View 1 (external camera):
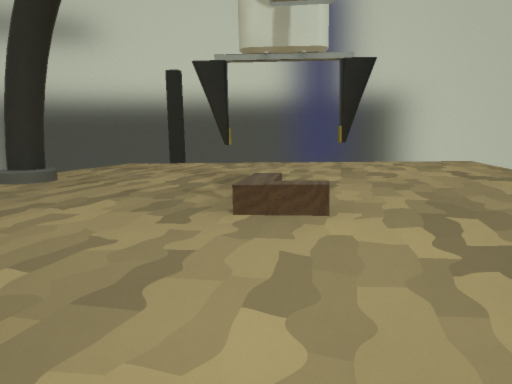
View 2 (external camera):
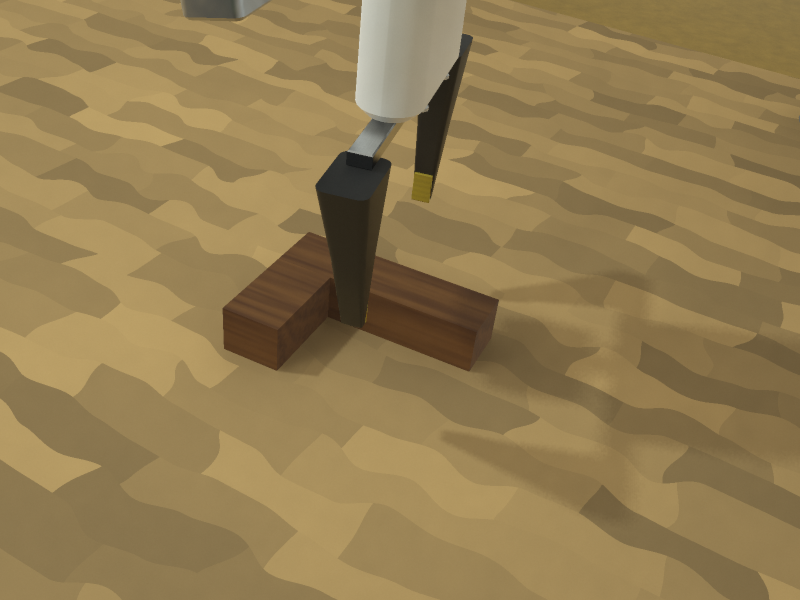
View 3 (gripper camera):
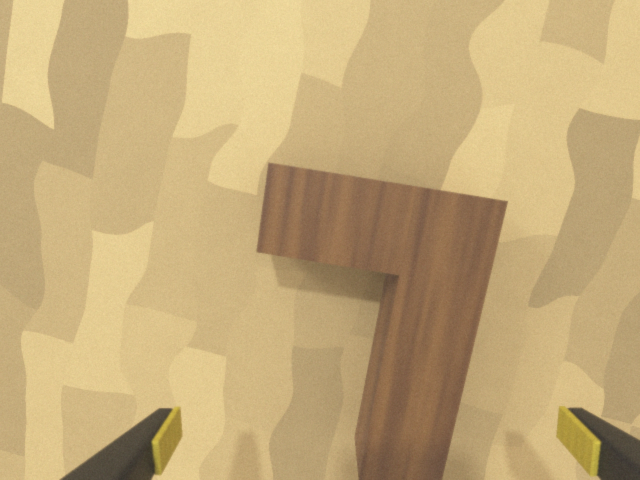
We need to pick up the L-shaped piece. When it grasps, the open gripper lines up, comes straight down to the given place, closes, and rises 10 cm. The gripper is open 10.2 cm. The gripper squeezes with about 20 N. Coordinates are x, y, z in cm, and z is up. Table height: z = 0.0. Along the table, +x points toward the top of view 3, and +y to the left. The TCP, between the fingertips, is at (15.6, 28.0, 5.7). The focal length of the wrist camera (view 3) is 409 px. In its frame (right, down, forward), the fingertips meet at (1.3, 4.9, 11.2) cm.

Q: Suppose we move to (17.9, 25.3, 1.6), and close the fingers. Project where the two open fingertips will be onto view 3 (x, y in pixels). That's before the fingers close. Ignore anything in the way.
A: (292, 297) and (578, 295)

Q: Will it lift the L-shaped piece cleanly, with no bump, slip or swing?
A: Yes

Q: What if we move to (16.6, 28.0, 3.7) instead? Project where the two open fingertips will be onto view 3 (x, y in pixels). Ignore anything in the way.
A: (201, 357) and (524, 356)

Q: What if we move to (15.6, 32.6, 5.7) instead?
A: (19, 418) and (387, 418)
